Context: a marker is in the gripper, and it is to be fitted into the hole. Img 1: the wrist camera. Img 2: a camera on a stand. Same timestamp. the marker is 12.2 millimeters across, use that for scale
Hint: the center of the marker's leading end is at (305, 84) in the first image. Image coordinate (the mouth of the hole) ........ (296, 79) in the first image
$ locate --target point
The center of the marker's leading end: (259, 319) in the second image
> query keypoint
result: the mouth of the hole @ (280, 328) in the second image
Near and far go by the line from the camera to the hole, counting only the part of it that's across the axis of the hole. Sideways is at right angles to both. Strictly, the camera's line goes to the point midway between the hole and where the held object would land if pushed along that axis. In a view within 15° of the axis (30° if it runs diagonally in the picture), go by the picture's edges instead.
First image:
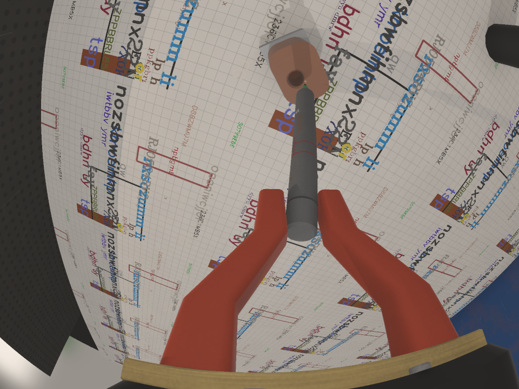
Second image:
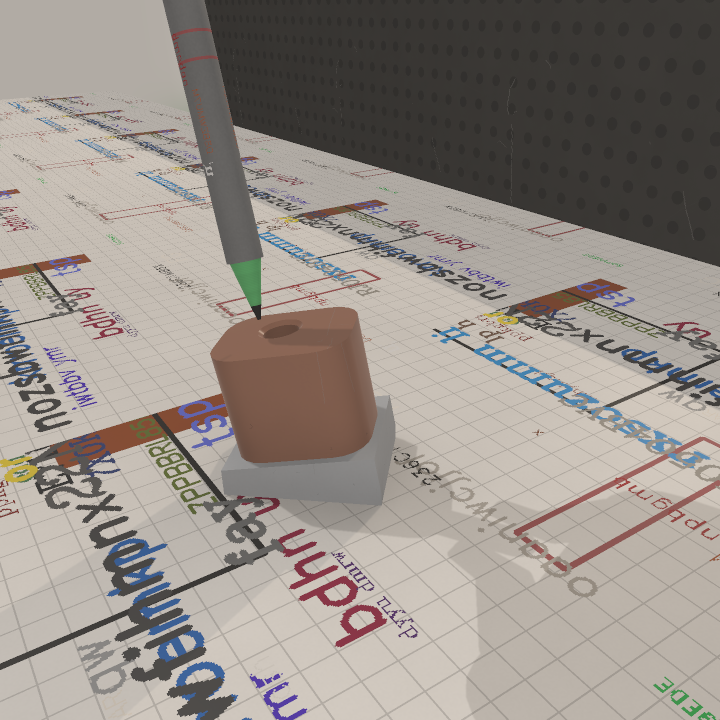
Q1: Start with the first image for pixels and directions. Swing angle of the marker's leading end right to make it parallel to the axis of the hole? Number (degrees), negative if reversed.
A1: -11
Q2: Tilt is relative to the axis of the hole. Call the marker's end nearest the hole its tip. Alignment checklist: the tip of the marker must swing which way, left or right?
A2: left
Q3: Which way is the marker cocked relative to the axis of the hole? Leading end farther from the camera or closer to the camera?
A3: Closer
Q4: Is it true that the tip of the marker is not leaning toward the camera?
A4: No
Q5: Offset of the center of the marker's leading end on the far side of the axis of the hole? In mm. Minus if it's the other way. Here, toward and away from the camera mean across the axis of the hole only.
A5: 5.3
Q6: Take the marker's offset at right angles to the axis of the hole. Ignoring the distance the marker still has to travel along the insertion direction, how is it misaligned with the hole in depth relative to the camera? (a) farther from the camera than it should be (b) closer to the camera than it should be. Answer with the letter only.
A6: a
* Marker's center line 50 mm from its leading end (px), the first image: (305, 118)
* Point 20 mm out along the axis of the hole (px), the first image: (300, 86)
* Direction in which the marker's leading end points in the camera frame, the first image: [0.15, -0.74, 0.66]
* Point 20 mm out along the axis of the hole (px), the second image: (266, 272)
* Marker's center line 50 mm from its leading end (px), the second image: (222, 166)
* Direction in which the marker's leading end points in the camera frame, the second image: [0.20, 0.95, 0.22]
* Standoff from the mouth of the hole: 5.7 mm
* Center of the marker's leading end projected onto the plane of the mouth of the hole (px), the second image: (263, 335)
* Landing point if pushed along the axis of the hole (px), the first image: (303, 82)
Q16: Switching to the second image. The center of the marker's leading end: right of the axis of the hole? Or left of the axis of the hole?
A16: Left
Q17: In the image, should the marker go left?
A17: No
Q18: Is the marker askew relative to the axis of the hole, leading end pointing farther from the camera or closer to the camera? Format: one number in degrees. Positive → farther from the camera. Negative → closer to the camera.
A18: -11
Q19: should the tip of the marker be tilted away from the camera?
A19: yes
